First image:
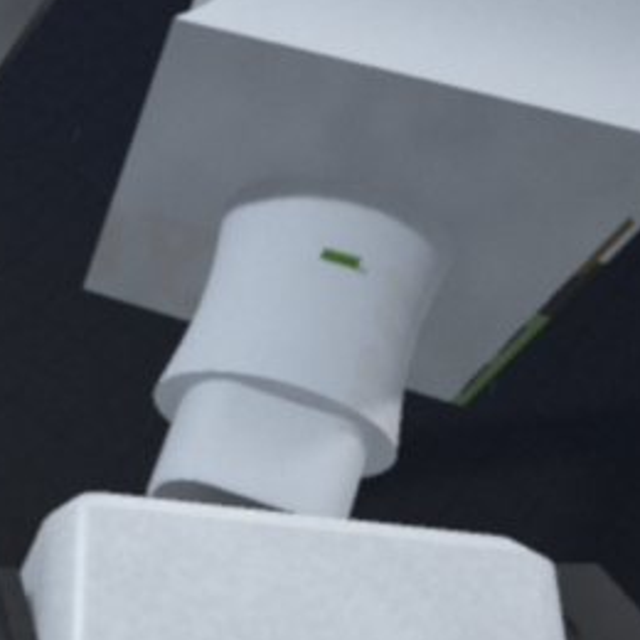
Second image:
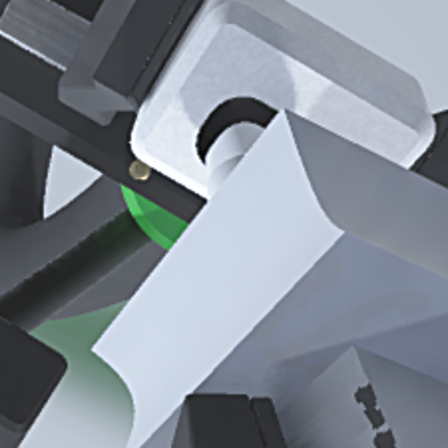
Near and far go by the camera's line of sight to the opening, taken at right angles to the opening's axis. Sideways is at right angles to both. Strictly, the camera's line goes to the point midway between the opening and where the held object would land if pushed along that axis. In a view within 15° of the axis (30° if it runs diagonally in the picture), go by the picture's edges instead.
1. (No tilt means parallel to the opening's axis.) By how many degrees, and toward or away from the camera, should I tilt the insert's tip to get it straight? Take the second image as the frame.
10 degrees, away from the camera.
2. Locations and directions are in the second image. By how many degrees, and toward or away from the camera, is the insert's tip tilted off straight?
10 degrees, toward the camera.
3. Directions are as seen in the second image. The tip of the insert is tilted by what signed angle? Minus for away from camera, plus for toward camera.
+10°
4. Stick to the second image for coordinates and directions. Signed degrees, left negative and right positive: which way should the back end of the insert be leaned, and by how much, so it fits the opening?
-13°
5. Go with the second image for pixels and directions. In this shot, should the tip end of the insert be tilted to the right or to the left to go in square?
It should be tilted to the right.
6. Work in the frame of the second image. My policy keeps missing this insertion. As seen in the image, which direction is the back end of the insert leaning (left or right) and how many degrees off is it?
Right, 13 degrees
